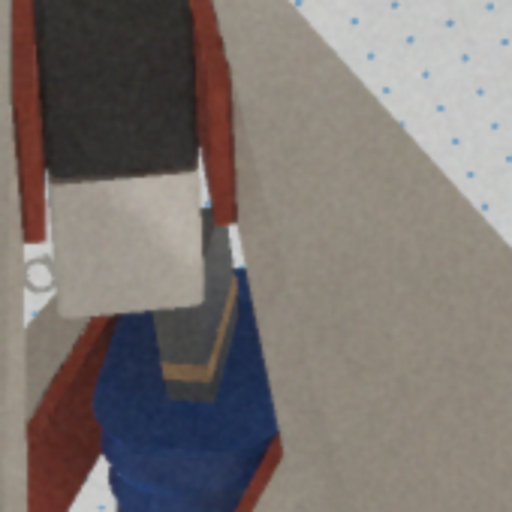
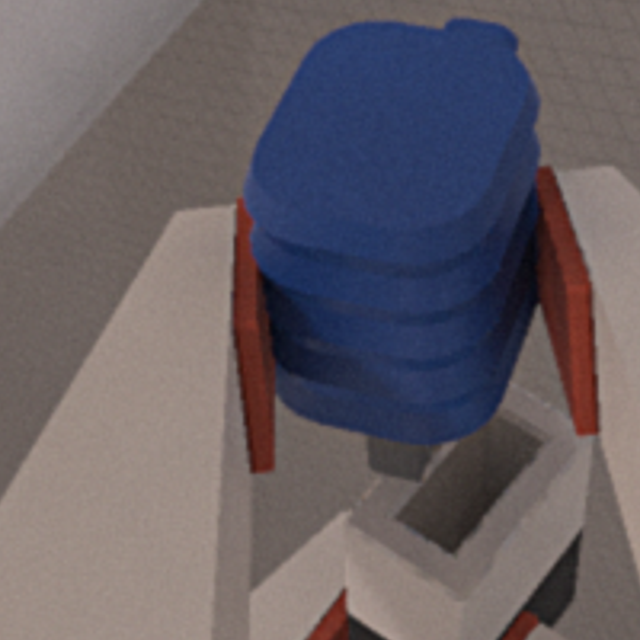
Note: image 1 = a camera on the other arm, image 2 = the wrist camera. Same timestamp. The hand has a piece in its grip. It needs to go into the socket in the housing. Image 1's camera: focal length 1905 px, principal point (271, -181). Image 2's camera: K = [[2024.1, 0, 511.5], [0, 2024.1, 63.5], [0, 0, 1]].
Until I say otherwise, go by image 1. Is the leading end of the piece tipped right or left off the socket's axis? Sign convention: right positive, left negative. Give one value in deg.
-5
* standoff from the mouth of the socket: 1 mm
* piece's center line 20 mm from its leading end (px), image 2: (403, 255)
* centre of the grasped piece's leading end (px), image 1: (187, 246)
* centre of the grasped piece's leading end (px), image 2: (417, 430)
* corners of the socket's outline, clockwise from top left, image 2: (487, 403), (545, 438), (453, 552), (393, 513)
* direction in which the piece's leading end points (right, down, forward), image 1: [-0.10, -0.86, -0.51]
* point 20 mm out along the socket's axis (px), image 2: (476, 323)
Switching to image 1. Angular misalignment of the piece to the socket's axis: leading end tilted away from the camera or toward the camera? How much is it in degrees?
toward, 3°
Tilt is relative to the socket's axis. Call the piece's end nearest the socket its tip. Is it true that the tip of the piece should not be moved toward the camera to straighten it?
Yes
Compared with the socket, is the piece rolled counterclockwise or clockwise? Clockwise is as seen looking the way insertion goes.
counterclockwise
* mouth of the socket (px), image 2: (470, 475)
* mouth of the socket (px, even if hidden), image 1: (124, 239)
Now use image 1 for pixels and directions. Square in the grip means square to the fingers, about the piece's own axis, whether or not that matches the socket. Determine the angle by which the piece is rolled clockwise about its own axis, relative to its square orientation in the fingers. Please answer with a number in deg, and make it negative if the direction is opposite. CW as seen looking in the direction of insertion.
23
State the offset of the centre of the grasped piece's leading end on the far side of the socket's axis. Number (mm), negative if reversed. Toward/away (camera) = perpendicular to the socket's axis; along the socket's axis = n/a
0
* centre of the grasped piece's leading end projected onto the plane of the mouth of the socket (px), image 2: (417, 440)
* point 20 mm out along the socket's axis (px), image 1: (135, 417)
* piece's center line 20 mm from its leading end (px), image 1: (214, 412)
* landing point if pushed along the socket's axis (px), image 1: (187, 232)
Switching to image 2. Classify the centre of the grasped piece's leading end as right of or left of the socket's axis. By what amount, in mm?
left, 4 mm
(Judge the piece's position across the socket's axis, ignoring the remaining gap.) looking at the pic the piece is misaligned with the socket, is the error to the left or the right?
to the left
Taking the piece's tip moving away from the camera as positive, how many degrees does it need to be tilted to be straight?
5°
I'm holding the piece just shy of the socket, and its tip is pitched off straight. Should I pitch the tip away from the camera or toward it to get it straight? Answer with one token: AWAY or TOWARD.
AWAY
